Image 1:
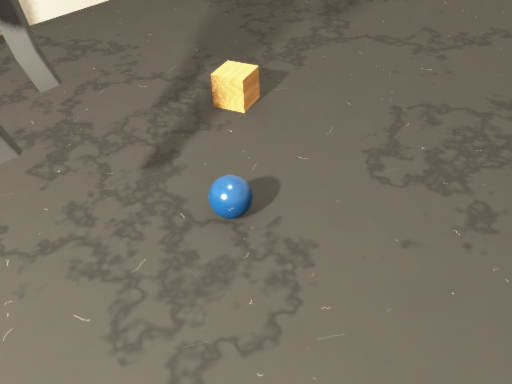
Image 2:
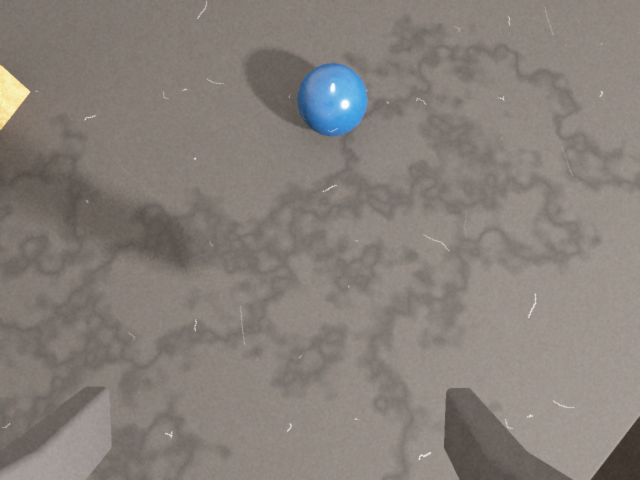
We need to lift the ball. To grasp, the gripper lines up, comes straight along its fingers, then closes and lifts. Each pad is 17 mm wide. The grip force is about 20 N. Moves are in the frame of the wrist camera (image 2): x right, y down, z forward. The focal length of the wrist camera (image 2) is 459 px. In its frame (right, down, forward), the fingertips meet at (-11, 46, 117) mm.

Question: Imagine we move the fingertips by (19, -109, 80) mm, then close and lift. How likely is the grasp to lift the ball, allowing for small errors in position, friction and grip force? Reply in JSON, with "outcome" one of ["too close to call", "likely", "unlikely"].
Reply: {"outcome": "too close to call"}
